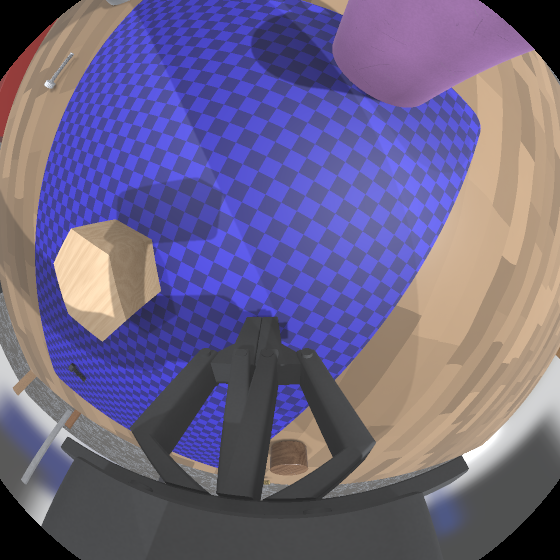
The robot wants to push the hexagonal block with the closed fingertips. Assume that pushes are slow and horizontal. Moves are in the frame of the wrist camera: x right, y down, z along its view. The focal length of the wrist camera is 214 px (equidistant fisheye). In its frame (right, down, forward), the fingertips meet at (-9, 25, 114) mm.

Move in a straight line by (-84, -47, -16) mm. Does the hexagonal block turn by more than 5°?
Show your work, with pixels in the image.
The push goes from (262, 326) to (117, 241).
In the image, it goes mostly left.
The center of mass is at (105, 277). Projected to the push's height, it's at (115, 272).
The push's line passes above the center of mass.
Pushing left, above the center of mass, turns it counterclockwise.
Answer: Yes
